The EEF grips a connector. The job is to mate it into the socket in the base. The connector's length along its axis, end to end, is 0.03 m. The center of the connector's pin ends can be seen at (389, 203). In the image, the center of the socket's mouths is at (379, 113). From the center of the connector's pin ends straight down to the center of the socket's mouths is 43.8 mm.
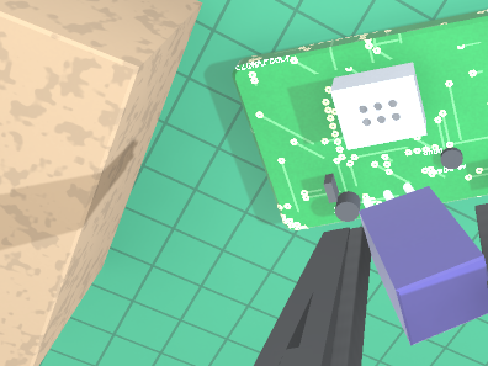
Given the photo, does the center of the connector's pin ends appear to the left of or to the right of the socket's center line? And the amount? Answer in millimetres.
right, 3.1 mm

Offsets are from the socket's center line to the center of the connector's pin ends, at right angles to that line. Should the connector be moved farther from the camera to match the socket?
Yes

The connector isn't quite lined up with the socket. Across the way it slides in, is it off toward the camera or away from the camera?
toward

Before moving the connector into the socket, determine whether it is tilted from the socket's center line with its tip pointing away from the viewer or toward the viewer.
away

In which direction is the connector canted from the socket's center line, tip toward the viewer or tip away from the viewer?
away

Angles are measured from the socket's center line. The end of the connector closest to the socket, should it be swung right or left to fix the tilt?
It should be swung right.

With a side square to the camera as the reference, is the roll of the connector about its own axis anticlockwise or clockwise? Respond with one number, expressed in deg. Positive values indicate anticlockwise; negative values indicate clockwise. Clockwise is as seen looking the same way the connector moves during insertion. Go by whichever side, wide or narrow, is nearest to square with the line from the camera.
-14.4
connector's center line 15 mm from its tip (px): (414, 245)
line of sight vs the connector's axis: 27.3 degrees
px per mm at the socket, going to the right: 4.3
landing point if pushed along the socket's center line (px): (394, 89)
